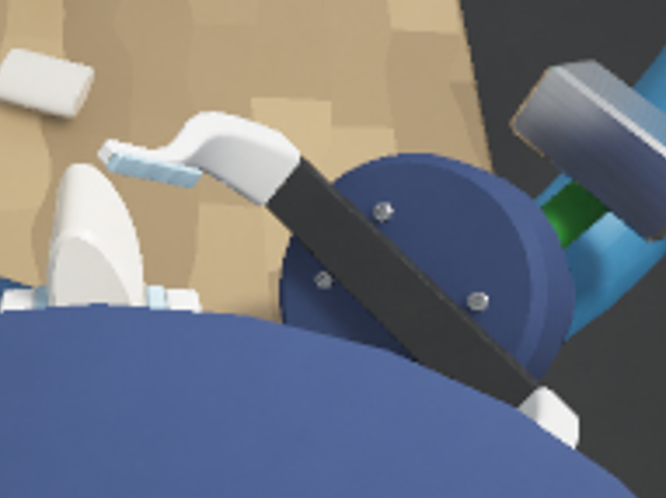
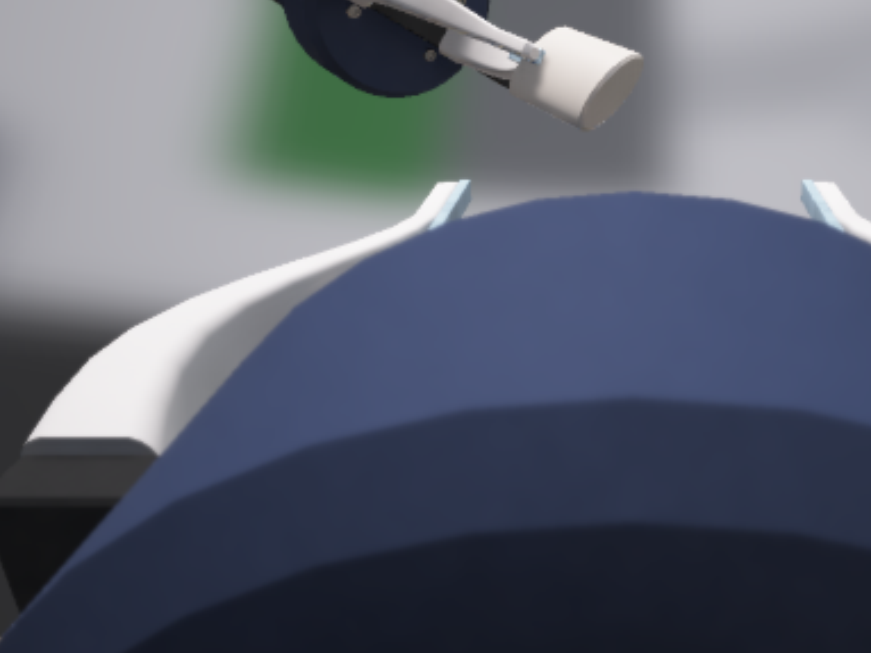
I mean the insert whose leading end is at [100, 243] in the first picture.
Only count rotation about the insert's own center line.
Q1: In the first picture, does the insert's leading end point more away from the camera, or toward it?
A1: Away
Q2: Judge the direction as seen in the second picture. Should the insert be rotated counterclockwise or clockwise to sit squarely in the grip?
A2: Counterclockwise
